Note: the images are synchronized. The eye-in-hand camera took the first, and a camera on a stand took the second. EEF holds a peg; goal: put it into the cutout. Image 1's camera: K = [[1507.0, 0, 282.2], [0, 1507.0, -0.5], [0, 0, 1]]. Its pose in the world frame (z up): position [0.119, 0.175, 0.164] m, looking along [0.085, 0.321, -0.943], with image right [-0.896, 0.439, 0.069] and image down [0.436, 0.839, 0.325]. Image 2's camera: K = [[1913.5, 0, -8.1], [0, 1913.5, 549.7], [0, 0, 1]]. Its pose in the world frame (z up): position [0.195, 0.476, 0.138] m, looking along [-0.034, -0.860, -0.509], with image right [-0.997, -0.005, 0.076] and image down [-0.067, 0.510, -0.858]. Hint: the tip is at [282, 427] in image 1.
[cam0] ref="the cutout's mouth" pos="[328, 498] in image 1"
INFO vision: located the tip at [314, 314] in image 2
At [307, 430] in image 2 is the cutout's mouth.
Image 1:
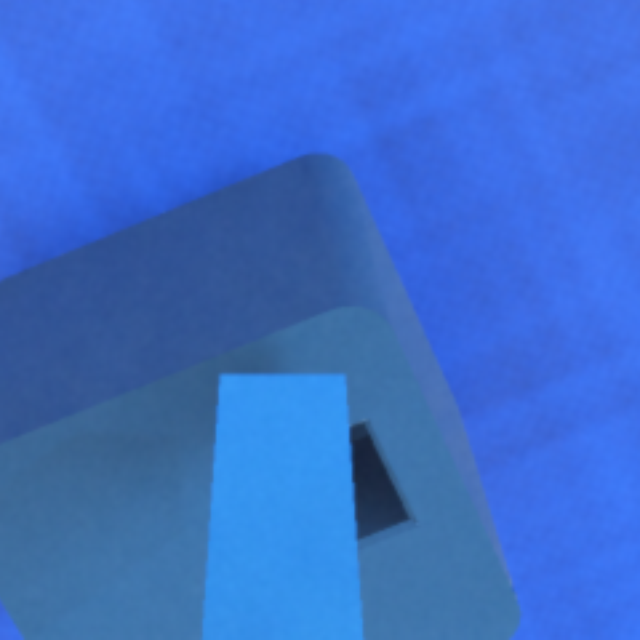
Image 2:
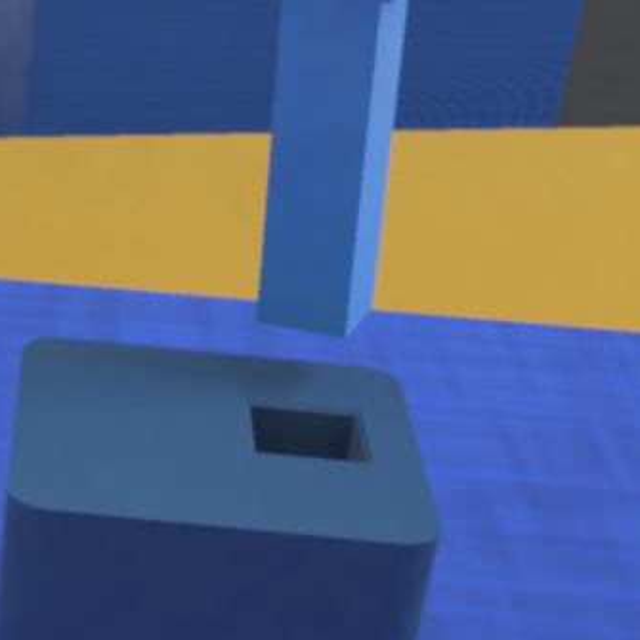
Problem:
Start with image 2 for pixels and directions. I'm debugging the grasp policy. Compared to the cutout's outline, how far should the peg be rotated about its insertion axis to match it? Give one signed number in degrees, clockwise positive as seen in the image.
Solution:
-22.8°
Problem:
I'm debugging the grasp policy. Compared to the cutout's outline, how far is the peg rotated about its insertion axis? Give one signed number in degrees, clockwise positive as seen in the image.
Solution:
22.8°
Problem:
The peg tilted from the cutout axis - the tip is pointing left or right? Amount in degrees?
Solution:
4.0 degrees right
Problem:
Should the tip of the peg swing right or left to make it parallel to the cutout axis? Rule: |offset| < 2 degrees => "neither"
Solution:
Left
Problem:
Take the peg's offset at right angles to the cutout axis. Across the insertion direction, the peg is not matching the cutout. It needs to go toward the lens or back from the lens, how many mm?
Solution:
Toward the lens, 15.6 mm.
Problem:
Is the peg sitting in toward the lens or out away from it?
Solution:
out
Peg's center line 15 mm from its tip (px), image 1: [282, 535]
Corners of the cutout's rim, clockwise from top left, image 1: [244, 473], [364, 425], [411, 523], [294, 569]
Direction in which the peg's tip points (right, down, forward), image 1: [0.00, -0.34, 0.94]
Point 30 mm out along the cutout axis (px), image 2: [349, 194]
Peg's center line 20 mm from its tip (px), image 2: [329, 160]
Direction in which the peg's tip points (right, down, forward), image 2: [-0.01, 0.87, 0.49]
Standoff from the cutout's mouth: 8.5 mm
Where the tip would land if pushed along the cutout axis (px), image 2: [303, 375]
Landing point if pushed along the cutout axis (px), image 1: [276, 376]
